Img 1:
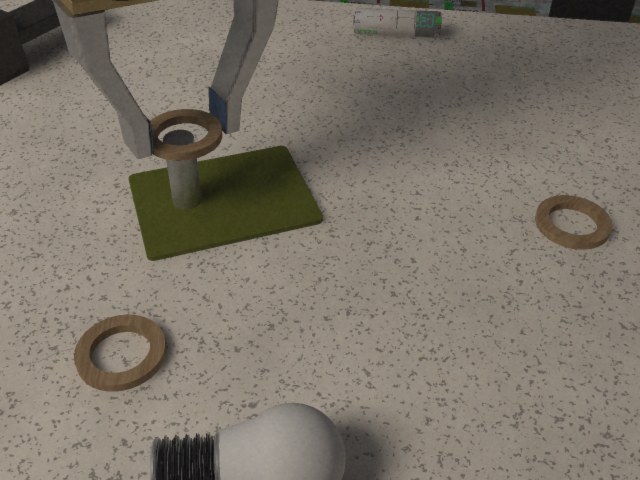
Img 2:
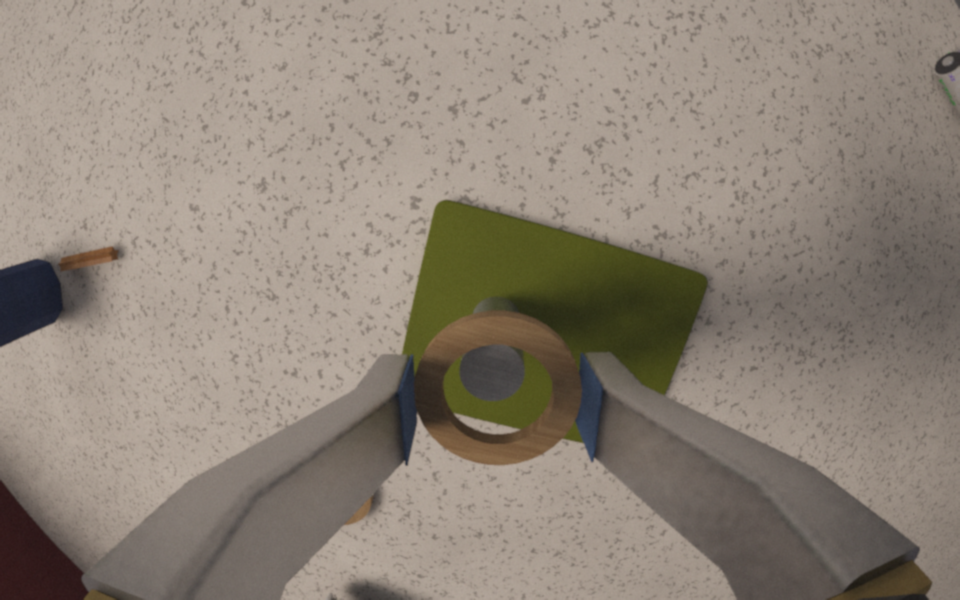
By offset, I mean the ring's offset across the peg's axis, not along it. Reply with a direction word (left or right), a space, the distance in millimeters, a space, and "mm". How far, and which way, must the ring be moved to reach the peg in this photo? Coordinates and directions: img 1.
left 3 mm
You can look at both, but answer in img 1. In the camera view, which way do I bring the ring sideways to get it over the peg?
To the left
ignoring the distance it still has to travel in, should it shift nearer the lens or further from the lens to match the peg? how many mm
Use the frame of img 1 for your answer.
further from the lens, 3 mm
